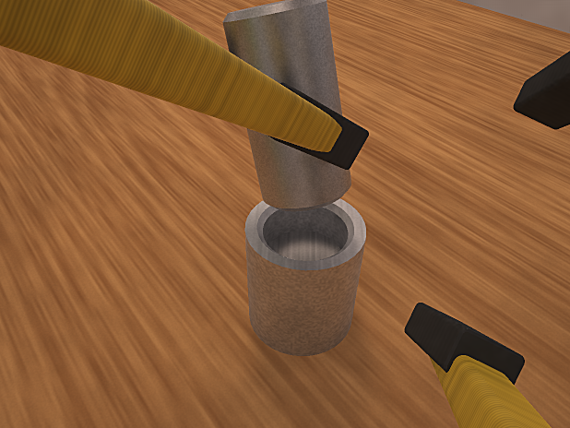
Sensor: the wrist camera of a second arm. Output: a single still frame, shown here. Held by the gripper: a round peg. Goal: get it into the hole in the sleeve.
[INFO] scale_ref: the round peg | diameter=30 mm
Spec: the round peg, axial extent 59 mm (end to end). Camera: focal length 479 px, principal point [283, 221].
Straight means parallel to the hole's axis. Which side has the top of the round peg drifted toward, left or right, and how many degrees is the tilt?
Left, 13°
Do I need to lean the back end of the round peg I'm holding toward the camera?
Yes.
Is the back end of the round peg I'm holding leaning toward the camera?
No.
